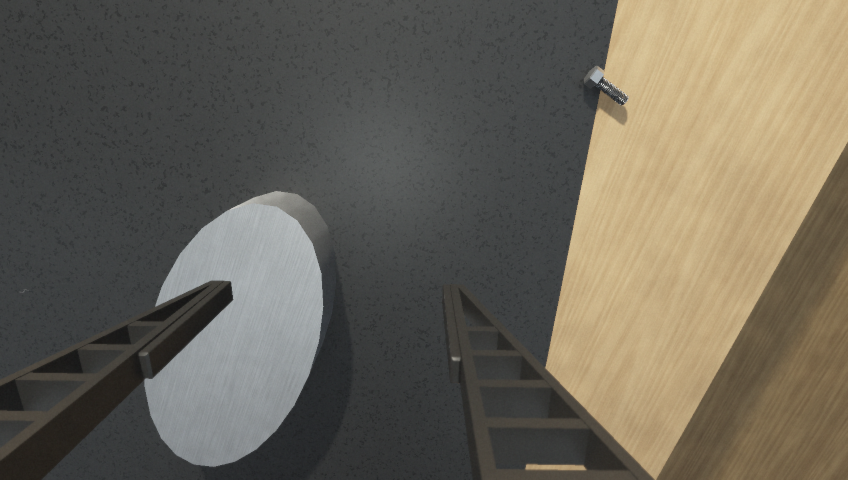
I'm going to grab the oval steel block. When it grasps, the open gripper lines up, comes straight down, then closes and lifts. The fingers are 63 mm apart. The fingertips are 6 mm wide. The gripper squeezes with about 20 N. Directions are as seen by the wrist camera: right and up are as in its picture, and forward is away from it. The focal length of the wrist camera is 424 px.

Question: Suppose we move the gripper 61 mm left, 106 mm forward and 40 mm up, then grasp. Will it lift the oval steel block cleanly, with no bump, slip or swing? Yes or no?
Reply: No

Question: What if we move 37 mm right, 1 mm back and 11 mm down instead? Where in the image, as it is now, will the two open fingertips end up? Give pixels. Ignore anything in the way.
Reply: (356, 327) and (567, 330)

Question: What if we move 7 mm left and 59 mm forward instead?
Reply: (277, 274) and (420, 276)

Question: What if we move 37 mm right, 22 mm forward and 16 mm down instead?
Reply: (365, 326) and (543, 329)

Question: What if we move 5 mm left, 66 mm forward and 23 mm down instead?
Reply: (287, 323) and (425, 325)

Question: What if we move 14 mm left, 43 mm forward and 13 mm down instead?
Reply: (246, 310) and (403, 312)

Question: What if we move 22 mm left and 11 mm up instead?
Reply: (158, 253) and (367, 257)

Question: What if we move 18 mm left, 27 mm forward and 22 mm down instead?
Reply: (216, 342) and (390, 345)

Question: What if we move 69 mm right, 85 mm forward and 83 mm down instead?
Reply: (447, 436) and (573, 438)
